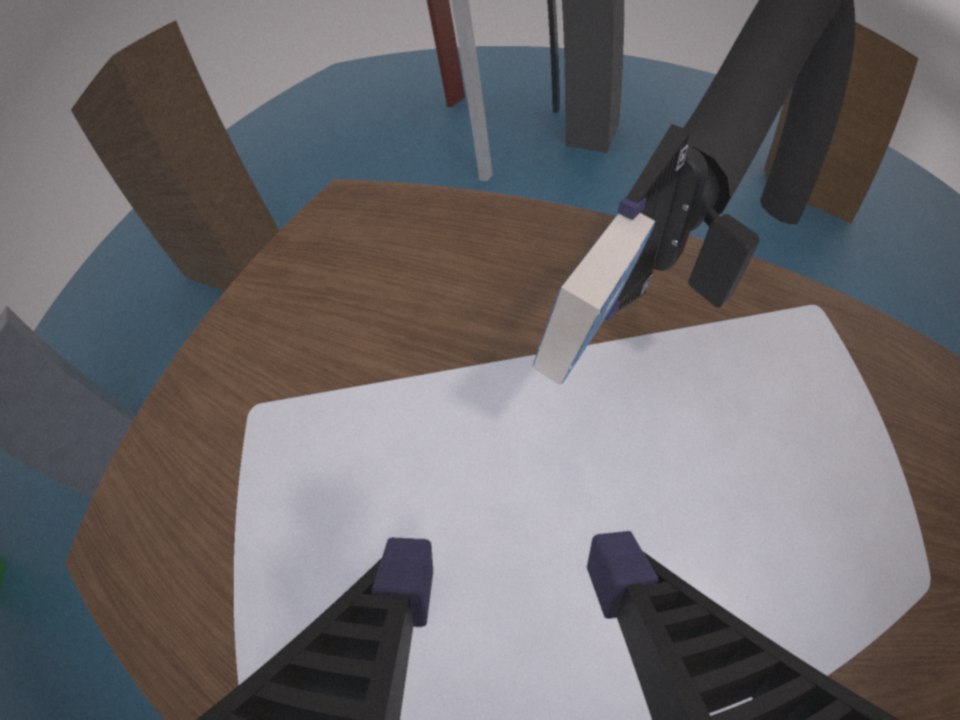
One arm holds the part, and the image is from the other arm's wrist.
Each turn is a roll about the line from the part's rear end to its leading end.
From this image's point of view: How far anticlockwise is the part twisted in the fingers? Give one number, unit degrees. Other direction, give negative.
-9

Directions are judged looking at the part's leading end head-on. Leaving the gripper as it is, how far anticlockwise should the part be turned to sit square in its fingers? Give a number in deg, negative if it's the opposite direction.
9

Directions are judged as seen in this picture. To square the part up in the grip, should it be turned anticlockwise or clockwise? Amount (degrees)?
anticlockwise, 9°

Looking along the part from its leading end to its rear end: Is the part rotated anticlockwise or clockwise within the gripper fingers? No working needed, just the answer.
clockwise
